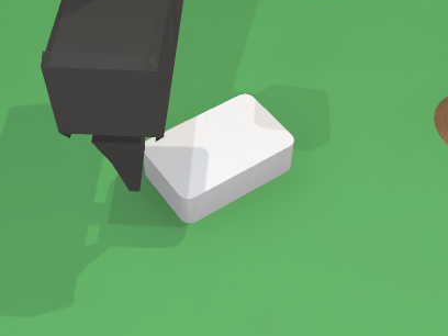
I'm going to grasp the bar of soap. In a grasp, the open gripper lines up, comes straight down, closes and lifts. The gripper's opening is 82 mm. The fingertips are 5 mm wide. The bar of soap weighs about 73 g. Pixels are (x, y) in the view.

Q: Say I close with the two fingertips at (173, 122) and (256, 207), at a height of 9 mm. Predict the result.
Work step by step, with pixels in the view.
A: Way in: clear.
The fingers overlap it by 14 mm from their tips.
Width at the pads: 50 mm
Once gripped, the pads press on it head-on.
Weight: about 73 g
Center of mass: (218, 156), 5 mm horizontally from the middle of where it's gripped
The pads can hold that.
Answer: It's held firmly, and lifts cleanly.
